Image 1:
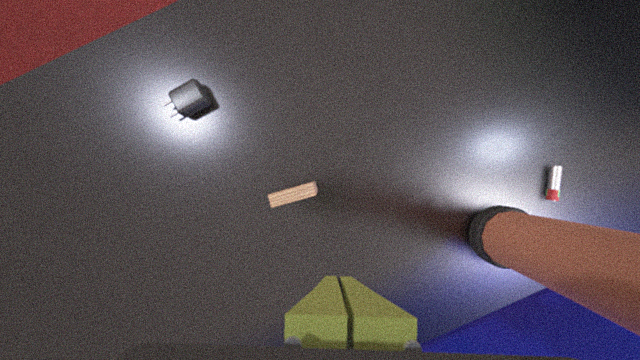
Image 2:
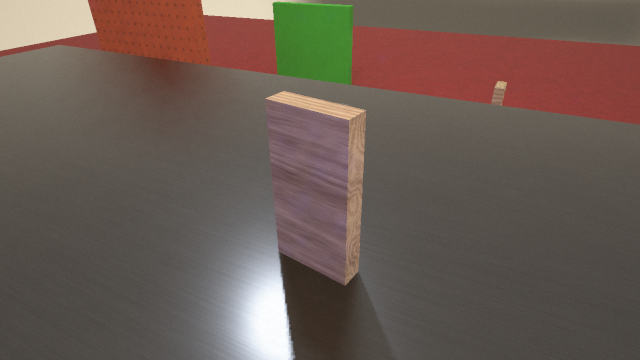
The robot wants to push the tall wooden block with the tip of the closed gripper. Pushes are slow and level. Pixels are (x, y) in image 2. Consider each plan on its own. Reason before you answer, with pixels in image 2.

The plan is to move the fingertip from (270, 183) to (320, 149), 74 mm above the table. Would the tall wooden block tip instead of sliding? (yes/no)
Center of mass: (315, 191)
The push is 74 mm up, and the edge of the base is 7 mm past the center of mass.
Tipping takes table friction over about 0.1, and most tables have more.
Answer: yes

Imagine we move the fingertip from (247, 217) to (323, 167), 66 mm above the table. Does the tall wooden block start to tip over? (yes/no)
Center of mass: (315, 191)
The push is 66 mm up, and the edge of the base is 8 mm past the center of mass.
Tipping takes table friction over about 0.1, and most tables have more.
Answer: yes
